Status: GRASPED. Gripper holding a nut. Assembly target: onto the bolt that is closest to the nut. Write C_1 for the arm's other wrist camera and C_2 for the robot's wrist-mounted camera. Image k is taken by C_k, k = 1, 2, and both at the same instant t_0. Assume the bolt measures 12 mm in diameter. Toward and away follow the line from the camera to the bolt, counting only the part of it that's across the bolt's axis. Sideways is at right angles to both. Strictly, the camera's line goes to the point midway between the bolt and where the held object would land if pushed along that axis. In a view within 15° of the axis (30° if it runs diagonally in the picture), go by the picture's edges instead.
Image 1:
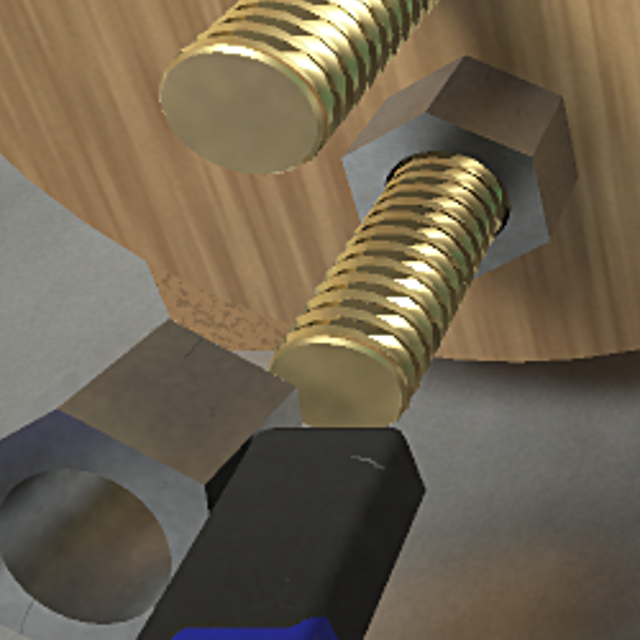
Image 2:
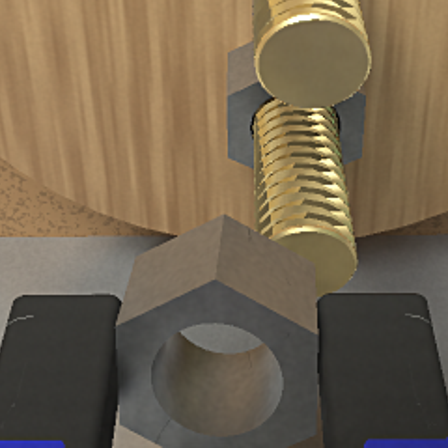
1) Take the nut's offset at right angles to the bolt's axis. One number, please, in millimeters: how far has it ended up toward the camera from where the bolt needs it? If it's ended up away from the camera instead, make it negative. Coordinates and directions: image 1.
-5.5 mm
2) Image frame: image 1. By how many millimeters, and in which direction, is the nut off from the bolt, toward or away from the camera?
5.5 mm away from the camera
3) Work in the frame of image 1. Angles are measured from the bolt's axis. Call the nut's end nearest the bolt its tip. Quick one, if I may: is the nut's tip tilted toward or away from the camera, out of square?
Away
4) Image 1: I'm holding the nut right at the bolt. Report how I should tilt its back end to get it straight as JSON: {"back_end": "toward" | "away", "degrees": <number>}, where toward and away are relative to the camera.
{"back_end": "away", "degrees": 9}
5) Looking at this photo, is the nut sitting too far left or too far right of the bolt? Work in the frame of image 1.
It's sitting too far left.
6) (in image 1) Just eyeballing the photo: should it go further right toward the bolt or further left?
It should go further right.
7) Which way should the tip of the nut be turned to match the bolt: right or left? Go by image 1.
Left
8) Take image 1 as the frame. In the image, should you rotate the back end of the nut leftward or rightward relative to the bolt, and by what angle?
Rightward, 10°
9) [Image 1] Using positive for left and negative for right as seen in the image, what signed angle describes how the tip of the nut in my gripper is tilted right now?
-10°
